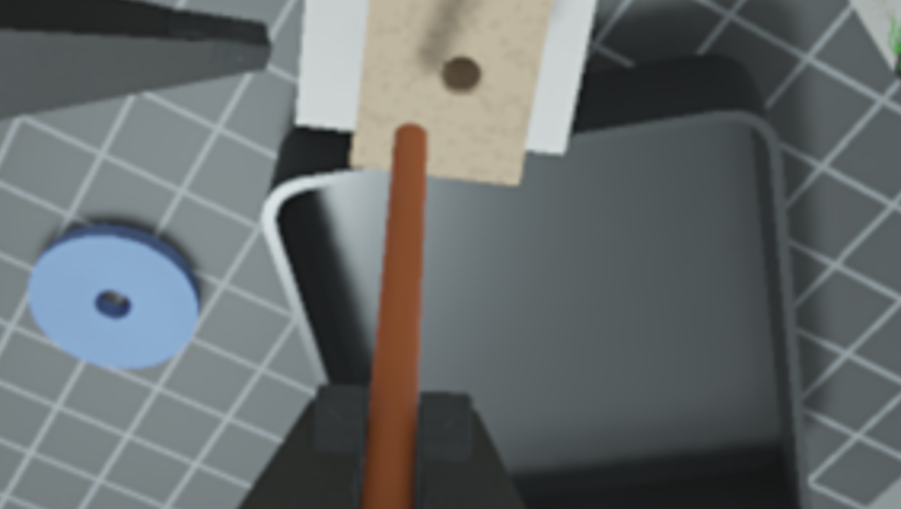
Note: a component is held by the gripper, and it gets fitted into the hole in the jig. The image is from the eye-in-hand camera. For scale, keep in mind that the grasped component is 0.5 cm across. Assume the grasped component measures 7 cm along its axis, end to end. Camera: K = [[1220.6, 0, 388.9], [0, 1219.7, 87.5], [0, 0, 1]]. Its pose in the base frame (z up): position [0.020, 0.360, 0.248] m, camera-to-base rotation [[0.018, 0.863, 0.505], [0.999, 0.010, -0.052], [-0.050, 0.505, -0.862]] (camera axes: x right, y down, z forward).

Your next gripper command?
Shift the component 7.0 mm to the right and 4.6 mm toward the viewer. Then slide it straight in.
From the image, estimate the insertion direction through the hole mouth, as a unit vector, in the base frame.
[0.00, 0.00, -1.00]
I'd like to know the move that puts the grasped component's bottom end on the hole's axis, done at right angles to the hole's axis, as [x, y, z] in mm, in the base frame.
[-4.4, 7.1, 0.0]
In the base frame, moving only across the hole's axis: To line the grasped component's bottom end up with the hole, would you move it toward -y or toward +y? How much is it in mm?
+y, 7.1 mm
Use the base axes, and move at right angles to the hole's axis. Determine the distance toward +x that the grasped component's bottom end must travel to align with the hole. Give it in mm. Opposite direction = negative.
-4.4
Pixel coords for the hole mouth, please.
(461, 75)
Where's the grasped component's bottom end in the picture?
(410, 137)
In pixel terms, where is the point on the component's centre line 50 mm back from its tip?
(394, 394)
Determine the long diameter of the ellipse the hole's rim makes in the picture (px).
41 px
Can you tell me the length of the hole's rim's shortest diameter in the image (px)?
35 px
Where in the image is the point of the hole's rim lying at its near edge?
(462, 57)
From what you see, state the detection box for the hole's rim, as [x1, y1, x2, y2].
[441, 57, 482, 93]
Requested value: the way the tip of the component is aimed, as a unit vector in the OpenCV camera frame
[0.05, -0.50, 0.86]
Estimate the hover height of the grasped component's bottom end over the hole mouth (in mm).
9.9 mm
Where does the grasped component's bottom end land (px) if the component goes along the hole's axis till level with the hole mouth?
(413, 101)
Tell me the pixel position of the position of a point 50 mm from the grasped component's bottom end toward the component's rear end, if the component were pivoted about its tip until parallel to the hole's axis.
(394, 394)
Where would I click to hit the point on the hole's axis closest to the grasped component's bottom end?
(461, 111)
